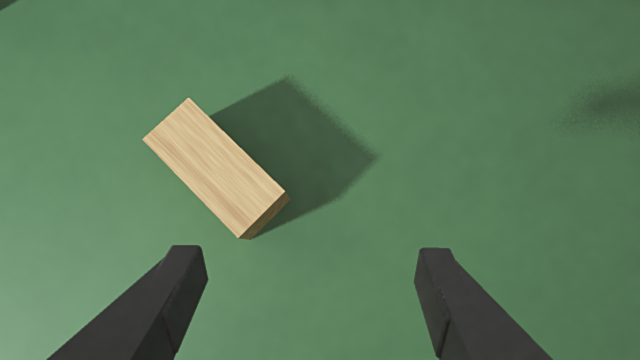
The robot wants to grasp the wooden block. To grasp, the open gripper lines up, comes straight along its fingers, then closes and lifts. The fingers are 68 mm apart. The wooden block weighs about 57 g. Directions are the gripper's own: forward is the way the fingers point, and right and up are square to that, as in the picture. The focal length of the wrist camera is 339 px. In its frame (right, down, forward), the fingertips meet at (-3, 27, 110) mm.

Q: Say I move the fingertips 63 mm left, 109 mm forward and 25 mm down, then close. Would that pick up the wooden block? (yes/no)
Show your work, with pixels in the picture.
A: Open fingertips: (168, 174) and (273, 175)
Their height above the table: 8 mm
Way in: a finger hits the wooden block at (266, 209).
Answer: no
